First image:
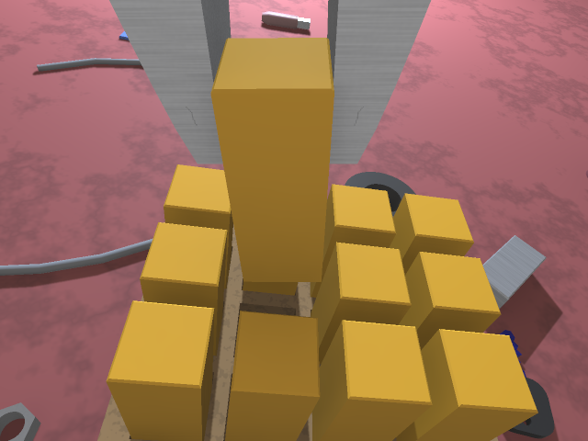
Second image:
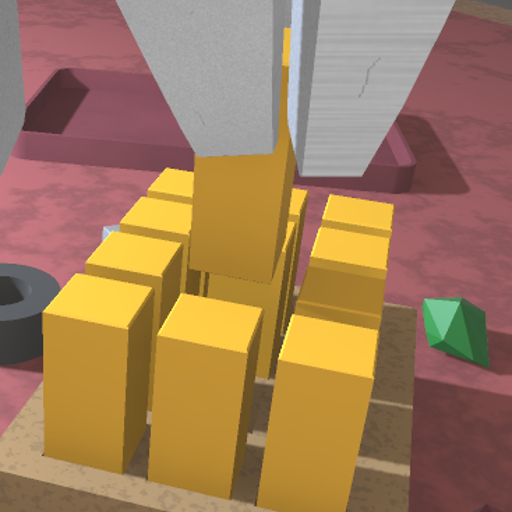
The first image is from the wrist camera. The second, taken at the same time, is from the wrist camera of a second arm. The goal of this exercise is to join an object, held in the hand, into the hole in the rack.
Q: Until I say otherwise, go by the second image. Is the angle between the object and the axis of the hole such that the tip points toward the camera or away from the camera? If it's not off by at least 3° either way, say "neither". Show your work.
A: Tip at (238, 255)
20 mm back along its center line: (245, 181)
If it were straight, that would be at (247, 175)
The difference has a component of 5.1 px toward the camera
At about 1.57 px/mm, that's 5.1 / 1.57 = 3.2 mm
Its top leans asin(3.2 / 20) = 9° that way, so its tip points away from the camera
Answer: away
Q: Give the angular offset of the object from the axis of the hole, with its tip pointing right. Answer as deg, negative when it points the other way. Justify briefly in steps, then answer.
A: Tip at (238, 255)
20 mm back along its center line: (245, 181)
If it were straight, that would be at (247, 175)
The difference has a component of 1.4 px left
At about 4.47 px/mm, that's 1.4 / 4.47 = 0.3 mm
Its top leans asin(0.3 / 20) = 1° that way, so its tip points right
Answer: 1
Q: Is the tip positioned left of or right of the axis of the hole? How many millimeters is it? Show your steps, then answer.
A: Tip at (238, 255), hole at (221, 403)
Gap along the axis ≈ 43.0 mm
Pushed straight in, it lands at (221, 403)
Its miss has a component of 0.1 px left
Scale that way ≈ 3.84 px/mm
Offset = 0.1 / 3.84 = 0.0 mm
Answer: 0.0 mm
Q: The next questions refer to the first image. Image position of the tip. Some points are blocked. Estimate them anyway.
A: (283, 252)
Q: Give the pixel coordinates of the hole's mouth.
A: (266, 331)
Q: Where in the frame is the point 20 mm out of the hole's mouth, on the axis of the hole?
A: (273, 299)
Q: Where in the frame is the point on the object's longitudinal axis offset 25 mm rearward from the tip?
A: (280, 181)
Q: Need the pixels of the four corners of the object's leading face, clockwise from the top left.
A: (251, 226), (317, 227), (319, 281), (245, 281)
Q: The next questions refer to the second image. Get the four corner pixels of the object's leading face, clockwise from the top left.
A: (210, 228), (283, 241), (268, 284), (191, 269)
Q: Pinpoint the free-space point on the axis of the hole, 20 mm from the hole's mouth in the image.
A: (229, 337)
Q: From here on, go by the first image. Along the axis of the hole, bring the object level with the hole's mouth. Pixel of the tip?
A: (266, 331)
